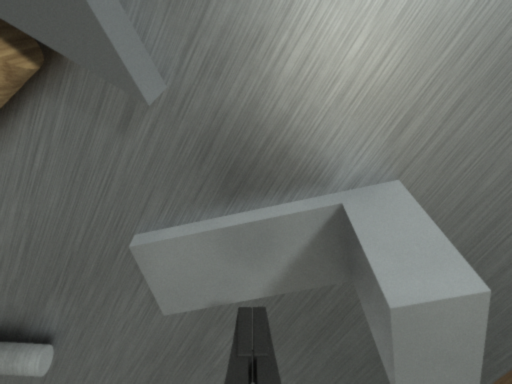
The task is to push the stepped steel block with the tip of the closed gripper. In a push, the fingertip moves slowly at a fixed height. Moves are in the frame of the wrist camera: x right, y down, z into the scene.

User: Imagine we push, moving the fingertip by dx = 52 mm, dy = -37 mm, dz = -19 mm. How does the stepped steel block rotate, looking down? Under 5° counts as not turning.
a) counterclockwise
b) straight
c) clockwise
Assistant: c
